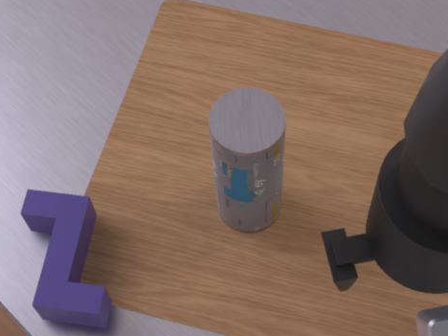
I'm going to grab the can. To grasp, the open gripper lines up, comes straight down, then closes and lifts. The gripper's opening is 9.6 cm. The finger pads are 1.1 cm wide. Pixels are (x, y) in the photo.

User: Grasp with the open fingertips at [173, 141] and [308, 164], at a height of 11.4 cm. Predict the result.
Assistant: It's held firmly, and lifts cleanly.
